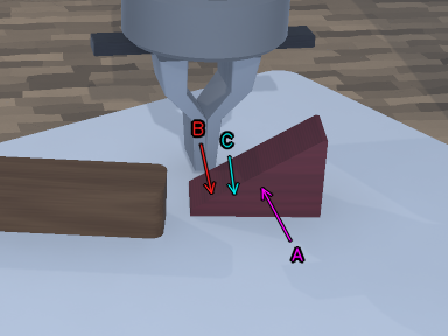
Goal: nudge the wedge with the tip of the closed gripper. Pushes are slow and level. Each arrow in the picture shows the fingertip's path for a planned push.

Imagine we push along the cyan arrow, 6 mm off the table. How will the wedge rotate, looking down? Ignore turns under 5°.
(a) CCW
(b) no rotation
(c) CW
a
